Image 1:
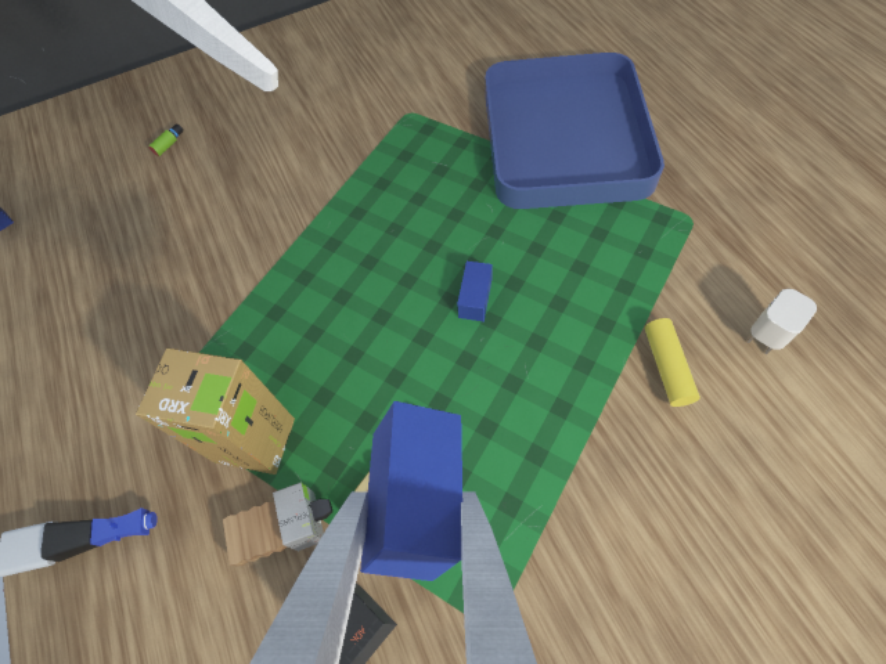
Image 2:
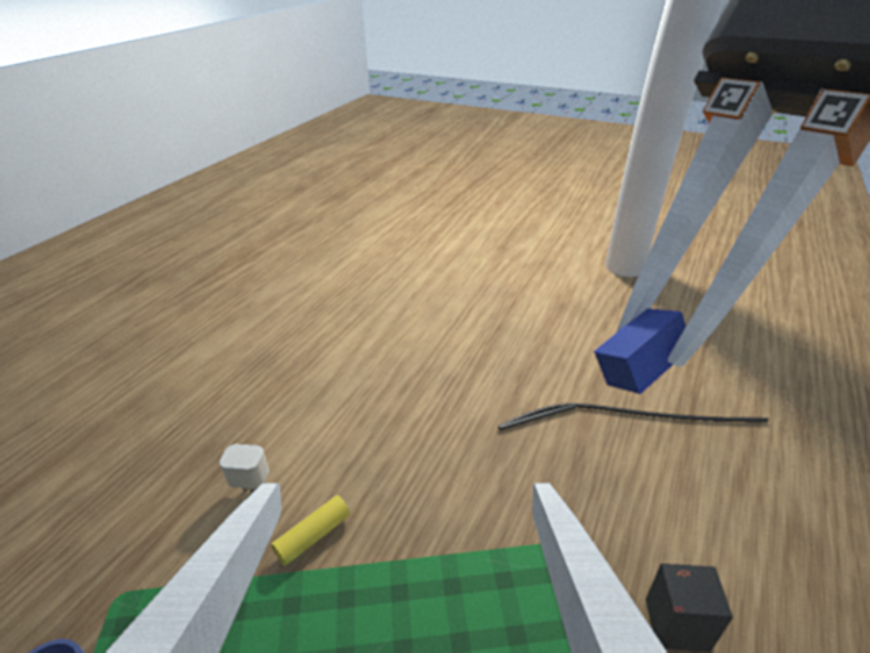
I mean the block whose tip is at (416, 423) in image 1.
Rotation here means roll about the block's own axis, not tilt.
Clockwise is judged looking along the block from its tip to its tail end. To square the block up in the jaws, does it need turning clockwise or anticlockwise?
Clockwise

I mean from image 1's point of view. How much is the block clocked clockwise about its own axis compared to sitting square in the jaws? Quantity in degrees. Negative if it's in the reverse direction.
22

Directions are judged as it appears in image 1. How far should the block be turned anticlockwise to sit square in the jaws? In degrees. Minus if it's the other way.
22

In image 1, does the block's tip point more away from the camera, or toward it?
Away
